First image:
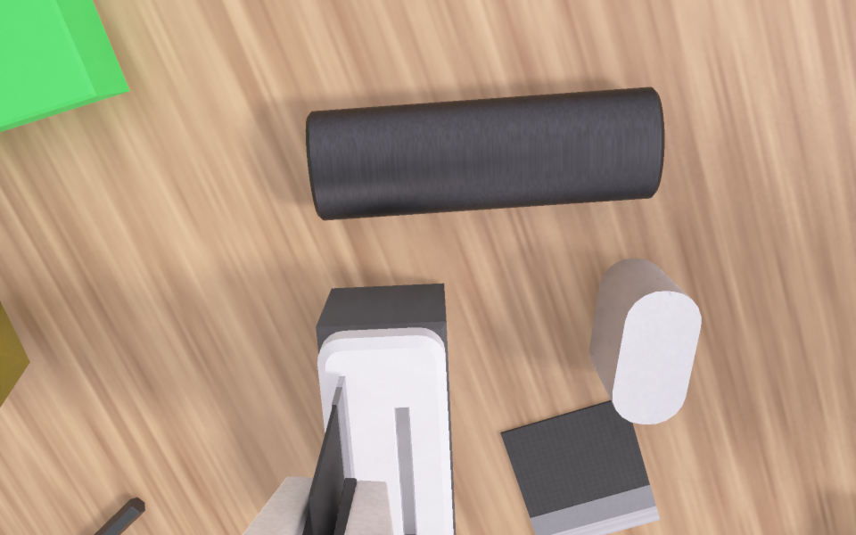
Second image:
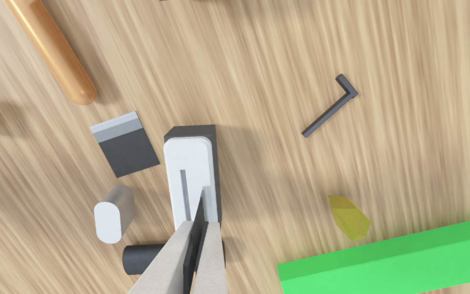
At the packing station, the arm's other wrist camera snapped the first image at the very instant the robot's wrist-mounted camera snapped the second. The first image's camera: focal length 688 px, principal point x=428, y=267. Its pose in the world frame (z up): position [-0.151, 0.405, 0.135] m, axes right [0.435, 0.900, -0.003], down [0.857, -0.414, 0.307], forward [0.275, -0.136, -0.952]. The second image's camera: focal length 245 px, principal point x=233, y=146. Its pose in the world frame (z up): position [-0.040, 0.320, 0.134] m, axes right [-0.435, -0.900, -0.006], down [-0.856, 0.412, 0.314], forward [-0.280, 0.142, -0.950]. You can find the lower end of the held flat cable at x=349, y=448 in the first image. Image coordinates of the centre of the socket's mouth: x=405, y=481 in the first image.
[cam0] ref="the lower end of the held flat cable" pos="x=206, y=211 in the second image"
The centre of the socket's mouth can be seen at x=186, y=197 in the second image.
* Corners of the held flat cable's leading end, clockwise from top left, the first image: x=339, y=377, x=345, y=376, x=358, y=515, x=353, y=515
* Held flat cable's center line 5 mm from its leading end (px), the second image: x=205, y=217
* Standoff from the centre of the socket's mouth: 1 mm
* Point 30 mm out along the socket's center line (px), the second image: x=170, y=238
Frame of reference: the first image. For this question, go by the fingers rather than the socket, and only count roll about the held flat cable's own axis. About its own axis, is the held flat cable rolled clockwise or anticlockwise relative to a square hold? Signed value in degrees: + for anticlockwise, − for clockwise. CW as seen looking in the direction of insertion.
6.5
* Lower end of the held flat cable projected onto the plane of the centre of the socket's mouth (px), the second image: x=206, y=210
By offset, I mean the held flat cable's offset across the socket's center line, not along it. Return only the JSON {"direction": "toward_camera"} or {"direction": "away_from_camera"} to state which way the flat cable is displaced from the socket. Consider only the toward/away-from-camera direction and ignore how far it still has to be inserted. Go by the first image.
{"direction": "toward_camera"}
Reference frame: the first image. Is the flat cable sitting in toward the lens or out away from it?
in
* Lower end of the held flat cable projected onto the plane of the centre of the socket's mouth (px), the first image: x=349, y=446
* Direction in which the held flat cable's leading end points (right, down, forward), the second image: [0.01, -0.32, 0.95]
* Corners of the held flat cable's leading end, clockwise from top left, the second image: x=203, y=186, x=205, y=186, x=210, y=234, x=208, y=234
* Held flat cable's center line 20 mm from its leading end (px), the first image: x=334, y=522
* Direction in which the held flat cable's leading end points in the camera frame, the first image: [0.00, -0.30, 0.95]
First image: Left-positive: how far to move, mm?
-11 mm
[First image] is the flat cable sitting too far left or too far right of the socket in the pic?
too far left
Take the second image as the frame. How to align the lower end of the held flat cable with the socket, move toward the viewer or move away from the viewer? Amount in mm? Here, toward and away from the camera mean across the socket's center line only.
Toward, 4 mm
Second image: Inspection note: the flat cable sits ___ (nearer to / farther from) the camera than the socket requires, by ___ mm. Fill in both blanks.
Farther from, 4 mm
